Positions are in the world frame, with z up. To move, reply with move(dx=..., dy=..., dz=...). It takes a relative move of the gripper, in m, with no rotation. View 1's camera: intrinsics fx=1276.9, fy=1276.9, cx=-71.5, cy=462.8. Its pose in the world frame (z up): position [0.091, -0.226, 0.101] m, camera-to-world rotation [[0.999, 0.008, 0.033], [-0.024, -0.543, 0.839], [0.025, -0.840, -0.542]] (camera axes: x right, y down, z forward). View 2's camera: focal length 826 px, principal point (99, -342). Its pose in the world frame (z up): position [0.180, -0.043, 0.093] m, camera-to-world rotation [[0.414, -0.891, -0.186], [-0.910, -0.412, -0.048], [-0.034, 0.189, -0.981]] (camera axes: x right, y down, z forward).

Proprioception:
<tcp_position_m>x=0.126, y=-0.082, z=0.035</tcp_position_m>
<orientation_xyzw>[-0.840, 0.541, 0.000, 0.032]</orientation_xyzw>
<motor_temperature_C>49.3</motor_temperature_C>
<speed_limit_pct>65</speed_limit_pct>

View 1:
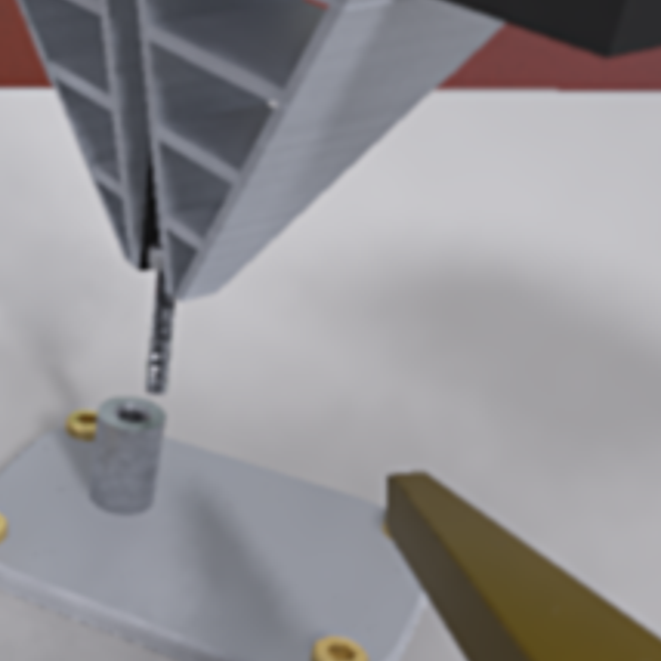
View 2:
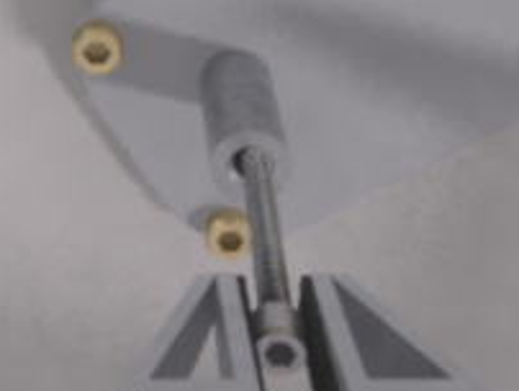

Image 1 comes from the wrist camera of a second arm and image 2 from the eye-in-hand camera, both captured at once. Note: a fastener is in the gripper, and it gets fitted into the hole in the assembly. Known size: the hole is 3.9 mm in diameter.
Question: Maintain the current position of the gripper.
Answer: move(dx=0.000, dy=0.000, dz=0.000)
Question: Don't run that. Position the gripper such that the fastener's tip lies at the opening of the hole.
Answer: move(dx=-0.003, dy=-0.001, dz=-0.003)
